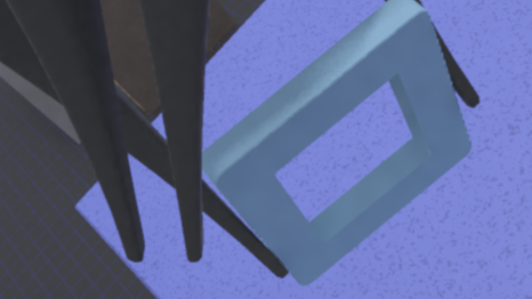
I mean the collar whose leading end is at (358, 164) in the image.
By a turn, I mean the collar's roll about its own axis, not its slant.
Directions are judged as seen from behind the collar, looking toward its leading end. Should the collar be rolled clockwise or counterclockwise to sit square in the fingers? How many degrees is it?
4 deg clockwise
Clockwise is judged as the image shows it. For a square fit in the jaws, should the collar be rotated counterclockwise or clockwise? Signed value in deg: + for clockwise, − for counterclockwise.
-4
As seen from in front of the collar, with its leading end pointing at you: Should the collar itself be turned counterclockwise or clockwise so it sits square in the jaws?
Counterclockwise
